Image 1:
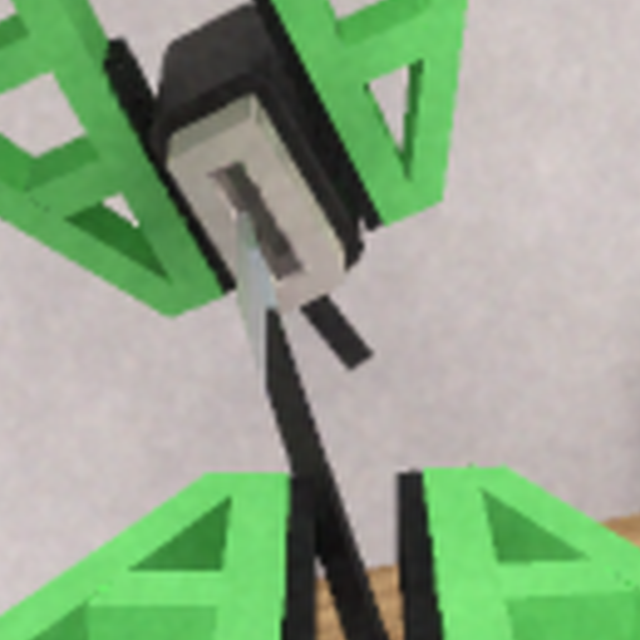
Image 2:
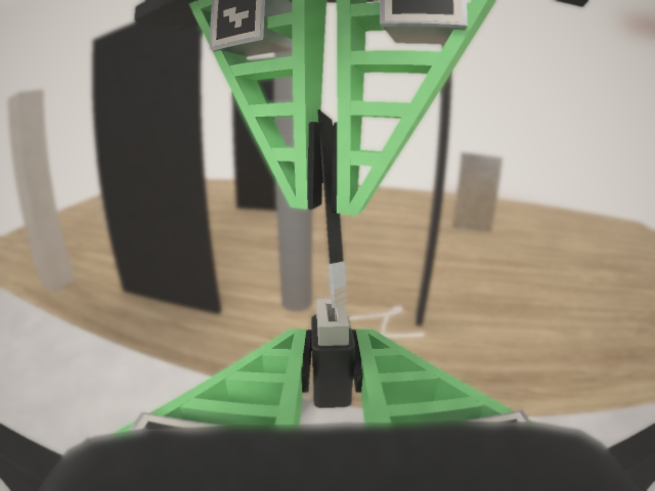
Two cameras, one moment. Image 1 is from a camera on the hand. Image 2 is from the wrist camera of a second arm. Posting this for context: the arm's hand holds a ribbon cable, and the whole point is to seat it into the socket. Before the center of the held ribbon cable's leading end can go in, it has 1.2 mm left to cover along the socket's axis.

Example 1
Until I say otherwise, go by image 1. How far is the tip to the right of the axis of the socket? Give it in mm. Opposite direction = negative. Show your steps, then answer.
Tip at (242, 259), socket at (258, 223)
Gap along the axis ≈ 1.2 mm
Pushed straight in, it lands at (242, 252)
Its miss has a component of 16.7 px to the left
Scale that way ≈ 14.68 px/mm
Offset = 16.7 / 14.68 = 1.1 mm
Final answer: -1.1
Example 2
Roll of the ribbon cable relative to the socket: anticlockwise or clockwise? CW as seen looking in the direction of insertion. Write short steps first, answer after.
Across its tip, its midline runs from (236, 259) to (248, 258)
Matched to the socket, that would run from (236, 262) to (247, 256)
So it's rolled about 26° clockwise
Final answer: clockwise
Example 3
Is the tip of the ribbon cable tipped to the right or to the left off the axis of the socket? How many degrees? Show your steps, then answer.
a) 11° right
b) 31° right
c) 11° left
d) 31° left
Tip at (242, 259)
30 mm back along its center line: (351, 596)
If it were straight, that would be at (241, 506)
The difference has a component of 111.4 px to the right
At about 19.34 px/mm, that's 111.4 / 19.34 = 5.8 mm
Its rear end leans asin(5.8 / 30) = 11° that way, so its tip points to the left
Final answer: c
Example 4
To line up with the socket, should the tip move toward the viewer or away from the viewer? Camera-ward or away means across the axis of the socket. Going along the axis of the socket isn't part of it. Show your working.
Image 1: tip at (242, 259), socket at (258, 223)
Image 2: tip at (339, 304), socket at (331, 311)
Let g be the gap along the axis, d the offset away from image 1's camera, and s the offset to the right in image 1
s ≈ -1.1 mm
In image 1 it looks 2.4 mm out along the axis: 0.4 g + 0.92 d + 0.01 s = 2.4
In image 2 it looks 1.7 mm out along the axis: 0.88 g + 0.44 d + 0.19 s = 1.7
Solving: g = 1.1 mm, d = 2.1 mm
Final answer: toward
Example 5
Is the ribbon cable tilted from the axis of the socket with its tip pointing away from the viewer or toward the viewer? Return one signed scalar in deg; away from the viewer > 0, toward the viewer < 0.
-13
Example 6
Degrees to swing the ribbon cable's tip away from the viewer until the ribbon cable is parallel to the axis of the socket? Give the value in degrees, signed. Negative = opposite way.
13
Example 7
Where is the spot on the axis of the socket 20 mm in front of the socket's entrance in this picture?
(261, 364)
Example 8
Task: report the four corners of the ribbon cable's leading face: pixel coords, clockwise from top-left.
(234, 213), (247, 211), (249, 302), (237, 304)
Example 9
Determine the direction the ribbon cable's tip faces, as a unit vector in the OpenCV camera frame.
[-0.22, -0.50, 0.84]
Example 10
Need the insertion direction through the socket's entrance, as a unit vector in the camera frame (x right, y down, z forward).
[-0.03, -0.29, 0.96]
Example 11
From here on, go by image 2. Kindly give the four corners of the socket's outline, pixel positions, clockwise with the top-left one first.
(326, 302), (334, 302), (337, 320), (328, 321)
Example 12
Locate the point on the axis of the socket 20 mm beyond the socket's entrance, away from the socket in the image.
(332, 228)
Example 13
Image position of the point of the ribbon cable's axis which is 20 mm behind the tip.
(333, 220)
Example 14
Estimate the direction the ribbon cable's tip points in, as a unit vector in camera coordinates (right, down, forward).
[0.08, 1.00, 0.00]
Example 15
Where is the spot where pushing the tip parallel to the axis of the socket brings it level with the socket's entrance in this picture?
(339, 308)
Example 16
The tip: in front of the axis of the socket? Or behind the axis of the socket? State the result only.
behind
